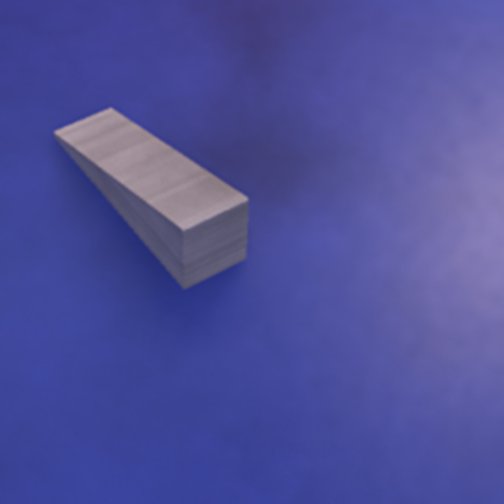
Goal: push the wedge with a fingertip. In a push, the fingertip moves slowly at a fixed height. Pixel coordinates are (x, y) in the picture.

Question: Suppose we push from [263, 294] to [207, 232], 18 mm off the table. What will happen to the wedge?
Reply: It slides along with almost no turn.
